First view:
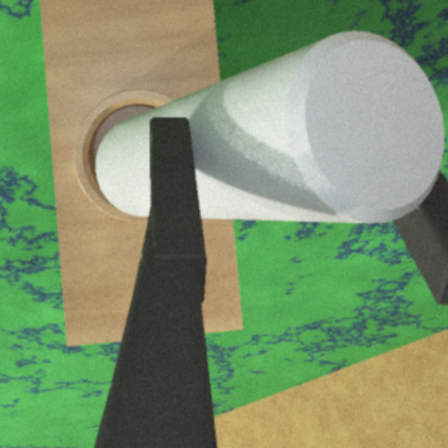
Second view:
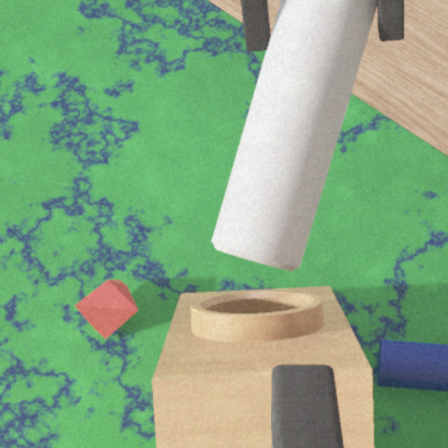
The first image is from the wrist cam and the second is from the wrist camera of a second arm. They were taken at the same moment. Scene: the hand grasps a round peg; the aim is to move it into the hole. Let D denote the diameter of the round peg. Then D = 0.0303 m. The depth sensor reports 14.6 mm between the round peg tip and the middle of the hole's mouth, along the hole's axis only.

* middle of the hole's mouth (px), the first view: (139, 155)
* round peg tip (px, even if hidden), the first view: (140, 166)
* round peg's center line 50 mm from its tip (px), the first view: (212, 153)
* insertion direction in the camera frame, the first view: [-0.03, 0.05, 1.00]
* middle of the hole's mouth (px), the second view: (256, 301)
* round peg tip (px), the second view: (254, 260)
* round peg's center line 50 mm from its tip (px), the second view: (297, 112)
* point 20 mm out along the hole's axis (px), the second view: (253, 242)
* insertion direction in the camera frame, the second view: [0.05, 0.98, 0.21]
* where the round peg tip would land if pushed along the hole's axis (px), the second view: (256, 303)
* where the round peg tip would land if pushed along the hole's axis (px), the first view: (139, 163)

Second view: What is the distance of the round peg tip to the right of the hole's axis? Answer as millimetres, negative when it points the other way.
-0.2

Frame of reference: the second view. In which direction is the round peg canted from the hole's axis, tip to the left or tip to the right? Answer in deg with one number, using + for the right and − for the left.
-19

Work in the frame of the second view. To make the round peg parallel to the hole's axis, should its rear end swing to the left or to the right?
left

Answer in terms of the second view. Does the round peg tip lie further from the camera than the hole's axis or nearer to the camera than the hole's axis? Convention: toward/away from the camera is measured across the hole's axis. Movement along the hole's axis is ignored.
nearer

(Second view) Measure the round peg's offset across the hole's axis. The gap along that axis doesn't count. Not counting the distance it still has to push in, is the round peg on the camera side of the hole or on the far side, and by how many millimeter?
On the camera side, 2.6 mm.

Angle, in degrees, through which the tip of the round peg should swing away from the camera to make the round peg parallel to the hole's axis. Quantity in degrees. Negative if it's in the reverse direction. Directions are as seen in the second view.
6

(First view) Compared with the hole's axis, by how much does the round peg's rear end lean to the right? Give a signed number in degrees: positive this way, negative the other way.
18

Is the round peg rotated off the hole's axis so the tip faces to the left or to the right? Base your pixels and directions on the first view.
left
